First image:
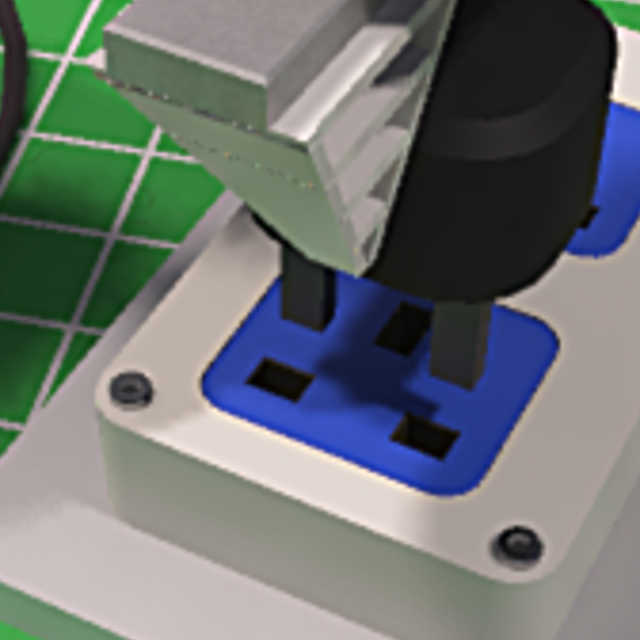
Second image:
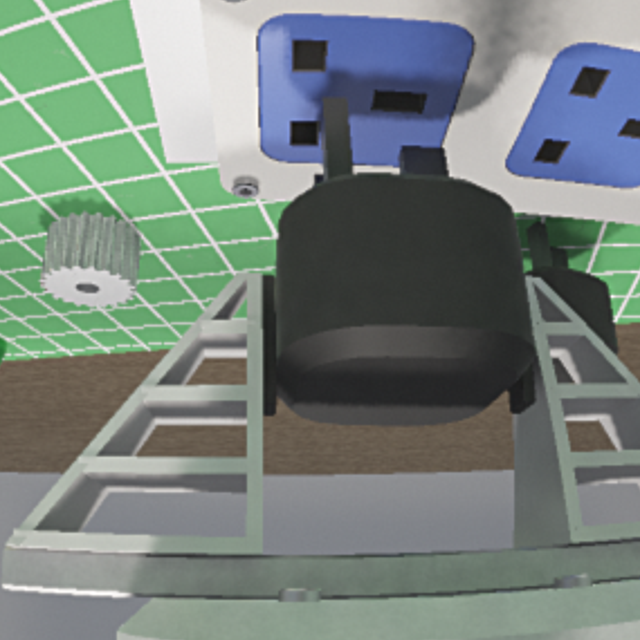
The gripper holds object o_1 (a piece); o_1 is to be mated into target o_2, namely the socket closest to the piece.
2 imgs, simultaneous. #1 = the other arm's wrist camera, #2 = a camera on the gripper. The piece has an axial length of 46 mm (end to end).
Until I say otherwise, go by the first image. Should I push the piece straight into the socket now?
No. Move the piece 3.6 mm left and 2.3 mm toward the camera. Then push it straight in.

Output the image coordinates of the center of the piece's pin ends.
(412, 304)

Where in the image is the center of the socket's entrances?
(382, 362)

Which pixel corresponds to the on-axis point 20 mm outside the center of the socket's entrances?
(388, 258)

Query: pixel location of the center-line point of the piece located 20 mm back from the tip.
(420, 191)

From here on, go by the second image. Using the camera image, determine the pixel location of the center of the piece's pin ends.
(380, 148)

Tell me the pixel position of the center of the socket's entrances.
(358, 99)

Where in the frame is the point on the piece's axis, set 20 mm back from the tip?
(390, 245)

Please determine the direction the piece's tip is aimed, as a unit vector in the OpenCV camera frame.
[0.05, -0.95, 0.31]

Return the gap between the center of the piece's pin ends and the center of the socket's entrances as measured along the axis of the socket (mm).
9.5

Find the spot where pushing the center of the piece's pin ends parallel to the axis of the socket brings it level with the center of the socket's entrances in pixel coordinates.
(376, 108)

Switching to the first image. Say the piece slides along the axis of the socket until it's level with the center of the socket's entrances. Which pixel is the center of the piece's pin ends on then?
(408, 352)
